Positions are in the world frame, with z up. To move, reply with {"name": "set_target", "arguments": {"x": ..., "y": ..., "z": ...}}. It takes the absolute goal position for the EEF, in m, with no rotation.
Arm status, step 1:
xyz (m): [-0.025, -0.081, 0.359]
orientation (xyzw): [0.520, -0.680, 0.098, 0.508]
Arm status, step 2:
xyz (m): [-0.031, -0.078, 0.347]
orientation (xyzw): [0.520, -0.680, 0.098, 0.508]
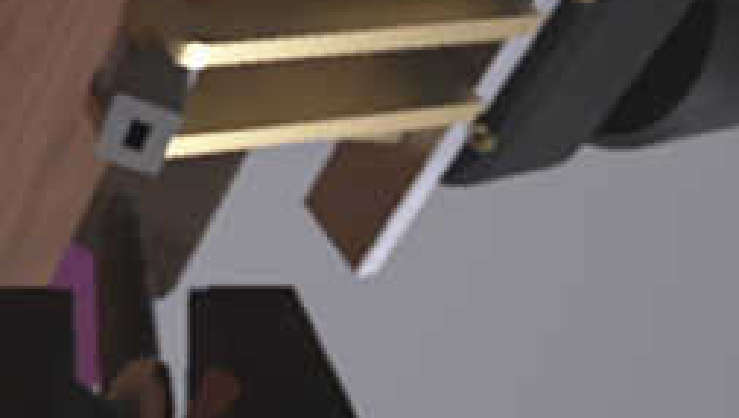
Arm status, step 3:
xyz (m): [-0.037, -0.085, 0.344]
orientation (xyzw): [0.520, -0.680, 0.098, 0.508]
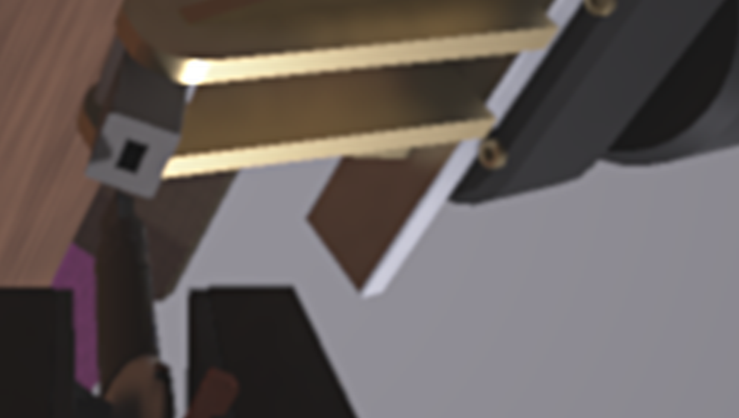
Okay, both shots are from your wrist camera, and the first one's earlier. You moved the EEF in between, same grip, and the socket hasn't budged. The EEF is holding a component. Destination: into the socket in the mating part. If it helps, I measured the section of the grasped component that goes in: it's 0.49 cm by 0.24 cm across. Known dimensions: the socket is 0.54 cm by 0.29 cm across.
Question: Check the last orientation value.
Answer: [0.520, -0.680, 0.098, 0.508]
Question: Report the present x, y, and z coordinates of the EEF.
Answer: [-0.037, -0.085, 0.344]
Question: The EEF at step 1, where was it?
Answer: [-0.025, -0.081, 0.359]
